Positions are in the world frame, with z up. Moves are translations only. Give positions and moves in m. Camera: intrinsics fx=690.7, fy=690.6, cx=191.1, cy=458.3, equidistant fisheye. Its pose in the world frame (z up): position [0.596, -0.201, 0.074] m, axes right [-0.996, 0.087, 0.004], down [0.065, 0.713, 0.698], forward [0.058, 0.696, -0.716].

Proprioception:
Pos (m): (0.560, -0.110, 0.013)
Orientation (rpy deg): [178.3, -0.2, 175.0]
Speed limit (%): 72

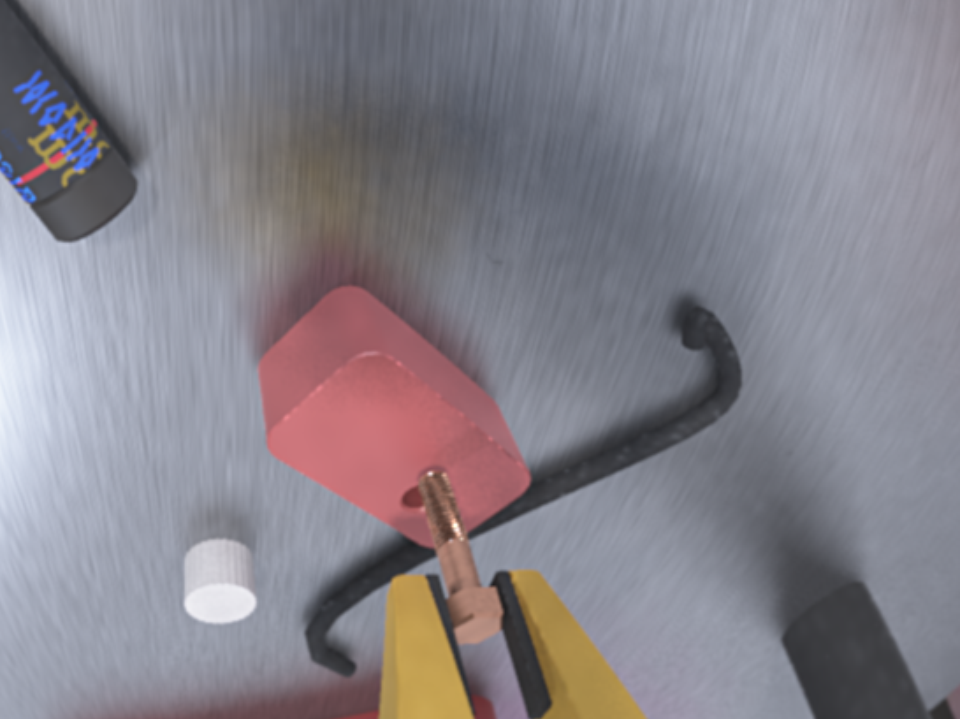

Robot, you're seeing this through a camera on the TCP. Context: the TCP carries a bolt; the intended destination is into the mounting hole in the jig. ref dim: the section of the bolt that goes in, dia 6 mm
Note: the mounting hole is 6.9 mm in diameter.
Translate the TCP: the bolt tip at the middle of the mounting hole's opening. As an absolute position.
(0.560, -0.102, 0.010)

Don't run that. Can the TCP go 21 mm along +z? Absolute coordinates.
(0.560, -0.110, 0.034)

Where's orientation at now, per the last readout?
[178.3, -0.2, 175.0]
